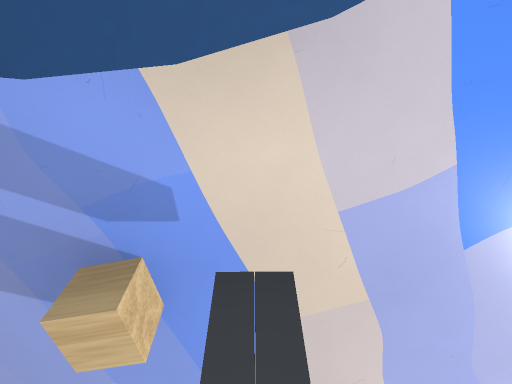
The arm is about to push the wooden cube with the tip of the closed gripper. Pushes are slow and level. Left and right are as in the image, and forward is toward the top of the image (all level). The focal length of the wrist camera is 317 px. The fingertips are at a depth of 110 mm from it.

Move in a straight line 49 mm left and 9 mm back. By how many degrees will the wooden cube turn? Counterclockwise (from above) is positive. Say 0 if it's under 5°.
31
